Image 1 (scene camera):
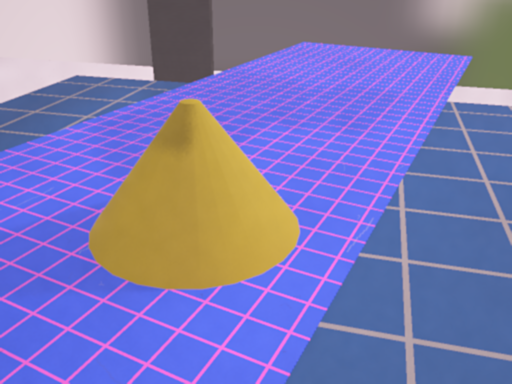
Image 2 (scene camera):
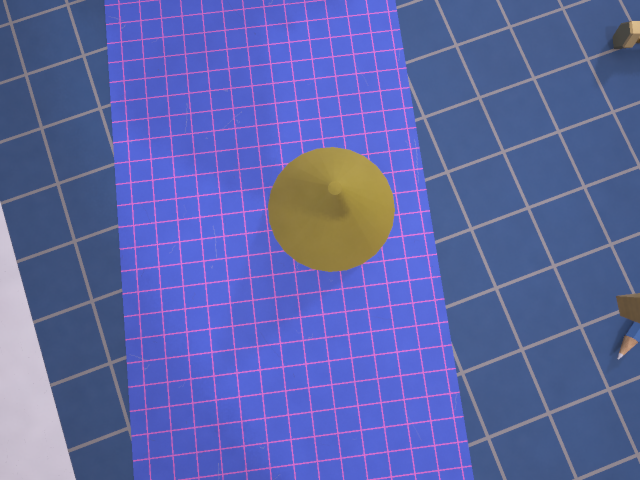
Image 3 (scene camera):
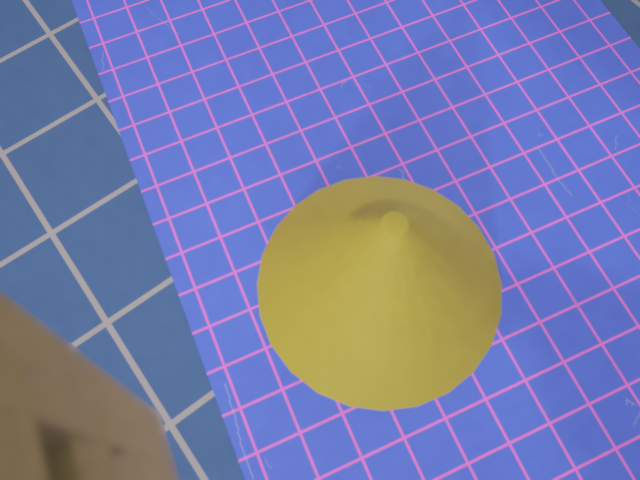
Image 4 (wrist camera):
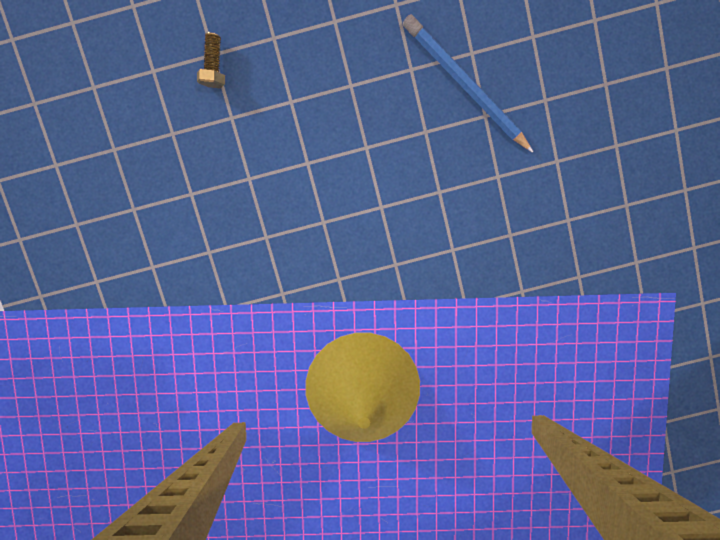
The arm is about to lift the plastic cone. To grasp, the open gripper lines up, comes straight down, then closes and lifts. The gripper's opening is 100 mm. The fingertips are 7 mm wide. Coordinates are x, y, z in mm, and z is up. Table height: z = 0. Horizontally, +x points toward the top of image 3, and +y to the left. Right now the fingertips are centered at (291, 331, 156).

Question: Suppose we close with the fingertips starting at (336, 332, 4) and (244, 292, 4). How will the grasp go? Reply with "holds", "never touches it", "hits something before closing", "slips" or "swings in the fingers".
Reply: slips
